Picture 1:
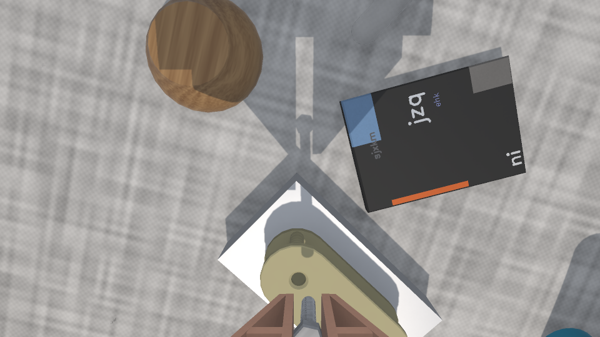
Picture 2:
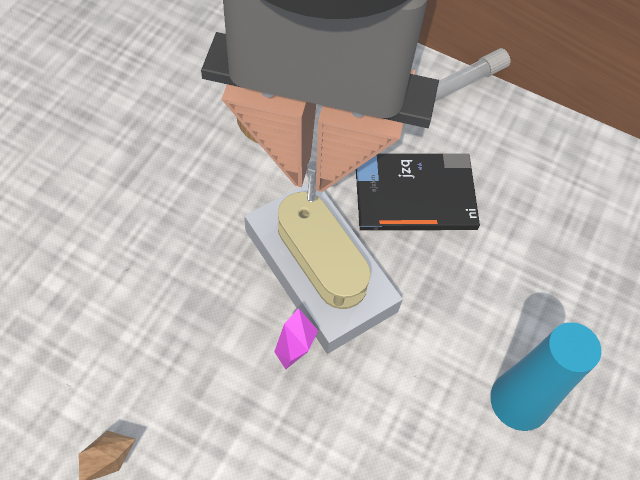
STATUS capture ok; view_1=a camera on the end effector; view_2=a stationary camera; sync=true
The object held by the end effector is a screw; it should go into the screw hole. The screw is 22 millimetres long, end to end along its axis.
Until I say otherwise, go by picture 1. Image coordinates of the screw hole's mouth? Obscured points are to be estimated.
[298, 280]
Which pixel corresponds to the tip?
[308, 302]
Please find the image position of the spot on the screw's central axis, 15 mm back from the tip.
[308, 326]
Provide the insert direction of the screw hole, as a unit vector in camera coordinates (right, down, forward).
[0.00, -0.18, 0.98]
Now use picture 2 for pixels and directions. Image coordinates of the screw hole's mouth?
[304, 212]
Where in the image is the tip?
[311, 199]
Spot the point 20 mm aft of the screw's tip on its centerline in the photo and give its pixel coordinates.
[313, 168]
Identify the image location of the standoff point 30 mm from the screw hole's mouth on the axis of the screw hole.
[306, 179]
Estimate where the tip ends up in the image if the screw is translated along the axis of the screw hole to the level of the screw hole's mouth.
[310, 213]
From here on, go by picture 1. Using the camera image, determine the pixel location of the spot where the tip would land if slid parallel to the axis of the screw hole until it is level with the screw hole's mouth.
[307, 278]
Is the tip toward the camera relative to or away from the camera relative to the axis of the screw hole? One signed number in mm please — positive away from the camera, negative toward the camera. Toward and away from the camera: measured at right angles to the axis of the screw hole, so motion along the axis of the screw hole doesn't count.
-1
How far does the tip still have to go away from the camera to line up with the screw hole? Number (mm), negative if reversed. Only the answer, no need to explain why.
1
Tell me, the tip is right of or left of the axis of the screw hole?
right
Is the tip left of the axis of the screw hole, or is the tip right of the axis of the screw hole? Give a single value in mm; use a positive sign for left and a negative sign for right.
-3
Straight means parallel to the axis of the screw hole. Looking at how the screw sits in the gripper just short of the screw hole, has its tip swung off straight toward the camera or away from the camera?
Its tip has swung 12° away from the camera.
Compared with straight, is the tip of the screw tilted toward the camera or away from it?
The tip is tilted 12° away from the camera.
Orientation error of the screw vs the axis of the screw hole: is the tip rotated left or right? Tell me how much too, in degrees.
right, 1 degree
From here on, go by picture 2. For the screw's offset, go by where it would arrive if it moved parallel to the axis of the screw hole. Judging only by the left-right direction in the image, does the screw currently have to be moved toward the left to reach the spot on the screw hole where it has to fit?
Yes
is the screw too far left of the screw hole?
no
